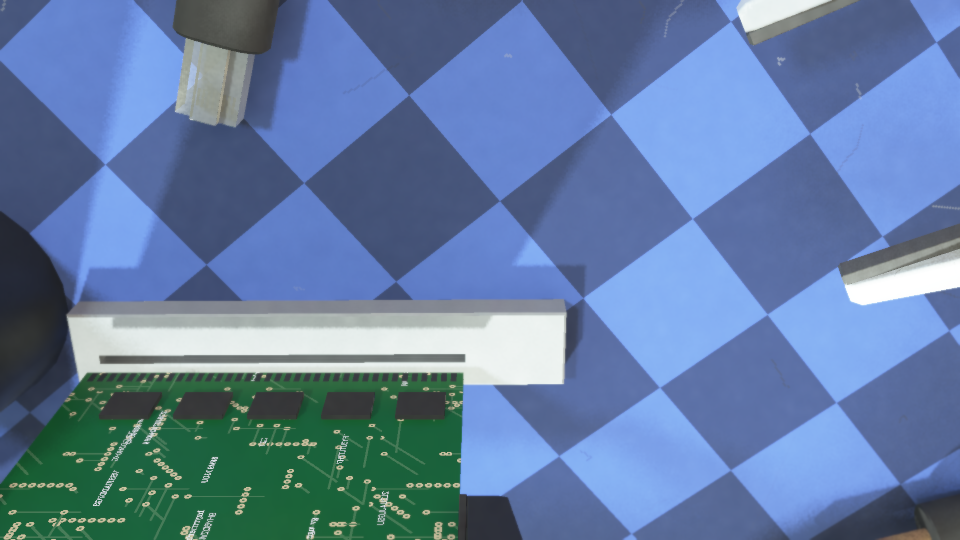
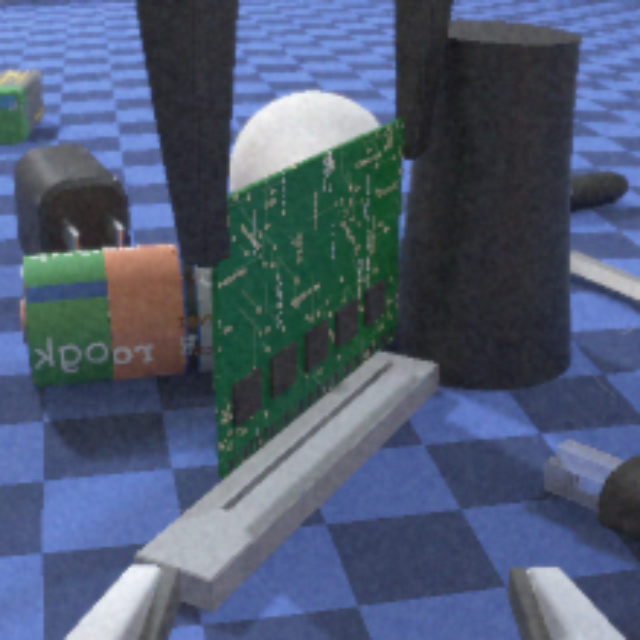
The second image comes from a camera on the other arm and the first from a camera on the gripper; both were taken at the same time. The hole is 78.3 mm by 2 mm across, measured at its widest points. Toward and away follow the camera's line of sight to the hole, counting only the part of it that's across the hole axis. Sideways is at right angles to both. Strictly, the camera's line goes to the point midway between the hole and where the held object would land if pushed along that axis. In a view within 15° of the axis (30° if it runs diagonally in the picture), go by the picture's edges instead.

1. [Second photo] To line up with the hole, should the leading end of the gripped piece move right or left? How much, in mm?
0 mm
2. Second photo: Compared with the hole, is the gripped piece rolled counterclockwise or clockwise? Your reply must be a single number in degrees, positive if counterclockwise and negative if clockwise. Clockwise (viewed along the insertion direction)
0
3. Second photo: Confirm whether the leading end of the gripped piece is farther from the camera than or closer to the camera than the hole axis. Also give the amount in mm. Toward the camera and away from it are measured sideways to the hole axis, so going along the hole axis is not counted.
0 mm
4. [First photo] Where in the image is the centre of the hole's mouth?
(282, 358)
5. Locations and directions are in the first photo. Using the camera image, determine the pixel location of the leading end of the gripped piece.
(275, 375)
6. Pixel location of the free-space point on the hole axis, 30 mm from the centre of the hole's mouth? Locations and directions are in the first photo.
(251, 435)
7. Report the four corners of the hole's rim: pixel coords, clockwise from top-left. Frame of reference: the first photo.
(104, 355), (459, 353), (459, 362), (106, 363)
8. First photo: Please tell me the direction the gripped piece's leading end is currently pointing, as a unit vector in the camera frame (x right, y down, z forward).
[0.00, -0.39, 0.92]
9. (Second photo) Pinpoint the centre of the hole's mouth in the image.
(317, 427)
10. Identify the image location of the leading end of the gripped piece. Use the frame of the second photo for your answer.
(317, 399)
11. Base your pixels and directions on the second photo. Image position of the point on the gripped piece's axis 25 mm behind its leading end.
(318, 292)
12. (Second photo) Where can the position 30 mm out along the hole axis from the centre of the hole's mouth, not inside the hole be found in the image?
(318, 300)
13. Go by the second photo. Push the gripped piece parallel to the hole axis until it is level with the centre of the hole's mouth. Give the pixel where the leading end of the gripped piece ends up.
(317, 427)
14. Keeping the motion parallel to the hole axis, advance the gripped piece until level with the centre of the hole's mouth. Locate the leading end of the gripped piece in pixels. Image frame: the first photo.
(282, 359)
